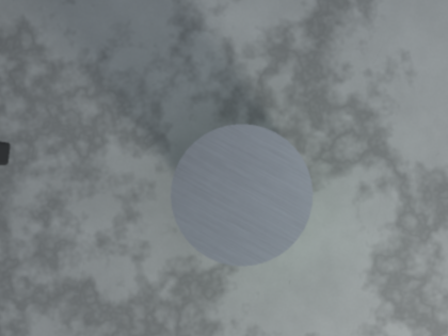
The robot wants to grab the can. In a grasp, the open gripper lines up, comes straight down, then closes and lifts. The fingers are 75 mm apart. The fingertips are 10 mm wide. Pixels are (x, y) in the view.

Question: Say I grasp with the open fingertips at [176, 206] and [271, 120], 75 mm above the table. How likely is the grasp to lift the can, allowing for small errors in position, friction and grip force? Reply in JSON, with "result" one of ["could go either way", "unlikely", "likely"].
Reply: {"result": "could go either way"}
